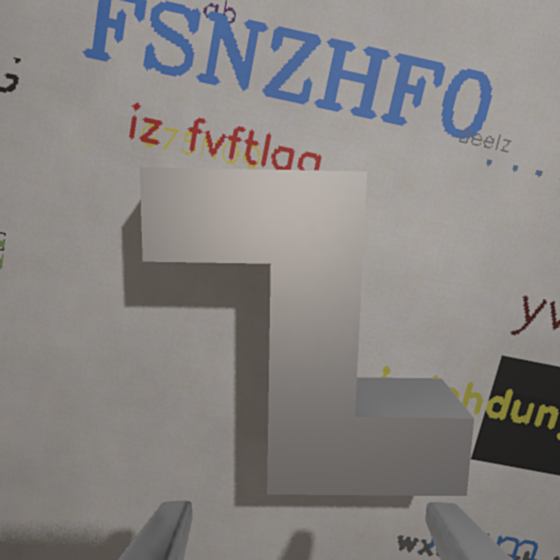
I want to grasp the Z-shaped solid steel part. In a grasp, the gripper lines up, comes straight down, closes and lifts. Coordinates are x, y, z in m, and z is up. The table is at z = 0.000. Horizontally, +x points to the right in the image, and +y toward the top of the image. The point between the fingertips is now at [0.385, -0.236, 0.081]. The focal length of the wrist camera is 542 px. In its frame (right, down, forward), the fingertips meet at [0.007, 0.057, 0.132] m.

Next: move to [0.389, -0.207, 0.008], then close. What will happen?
It's held firmly, and lifts cleanly.
